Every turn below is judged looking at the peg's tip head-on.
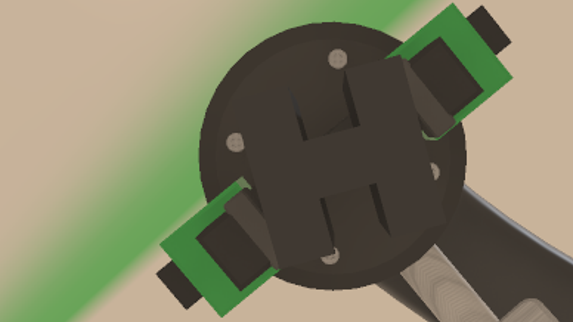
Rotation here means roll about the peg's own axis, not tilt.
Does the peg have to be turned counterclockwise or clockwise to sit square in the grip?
Counterclockwise
